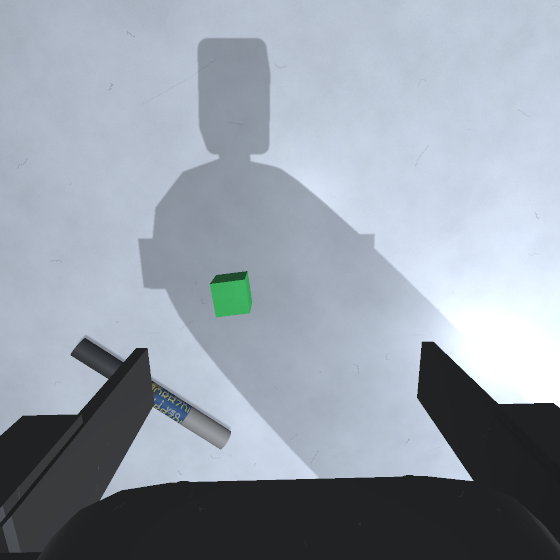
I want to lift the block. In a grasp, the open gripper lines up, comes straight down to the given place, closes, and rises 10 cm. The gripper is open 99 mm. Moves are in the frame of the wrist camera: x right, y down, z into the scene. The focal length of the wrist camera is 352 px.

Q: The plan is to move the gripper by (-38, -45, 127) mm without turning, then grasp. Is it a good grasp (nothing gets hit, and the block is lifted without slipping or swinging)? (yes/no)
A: yes
